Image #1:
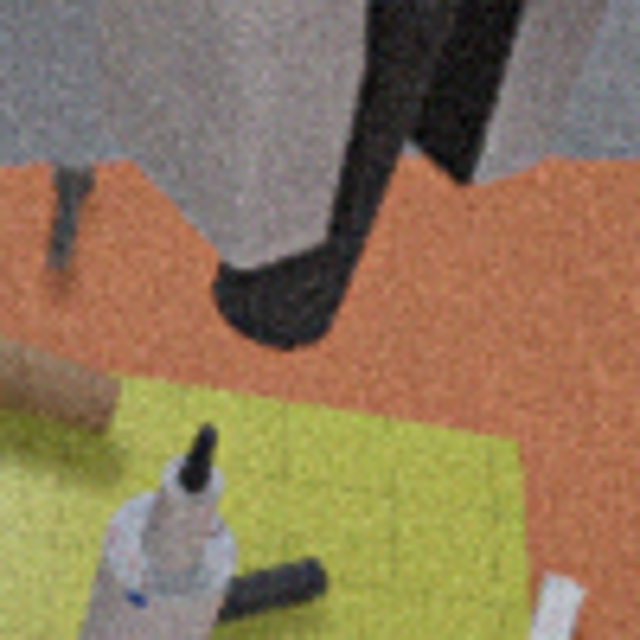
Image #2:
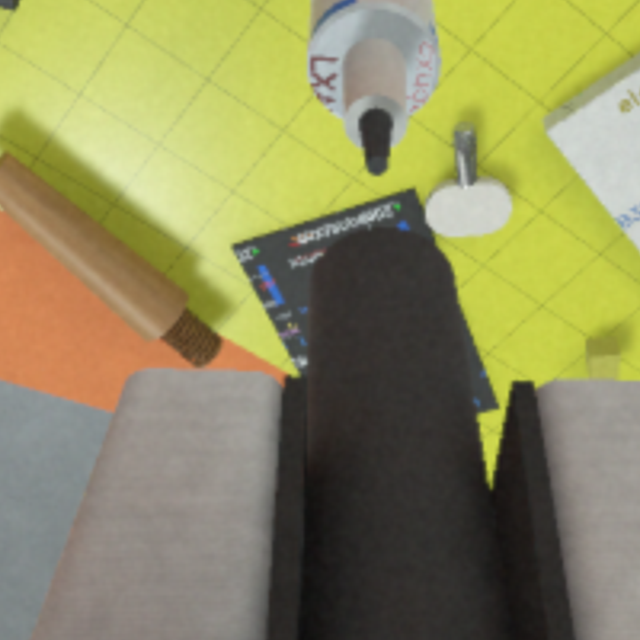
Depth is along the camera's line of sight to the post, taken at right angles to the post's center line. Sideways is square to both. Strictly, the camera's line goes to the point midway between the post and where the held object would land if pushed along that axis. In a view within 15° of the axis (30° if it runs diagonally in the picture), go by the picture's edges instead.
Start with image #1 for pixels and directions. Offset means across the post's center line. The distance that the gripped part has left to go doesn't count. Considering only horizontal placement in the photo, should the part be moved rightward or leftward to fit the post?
It should be moved leftward.

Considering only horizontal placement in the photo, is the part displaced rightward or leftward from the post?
It's displaced rightward.

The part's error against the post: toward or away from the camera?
Toward

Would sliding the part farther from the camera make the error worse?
No

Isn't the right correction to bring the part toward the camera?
No
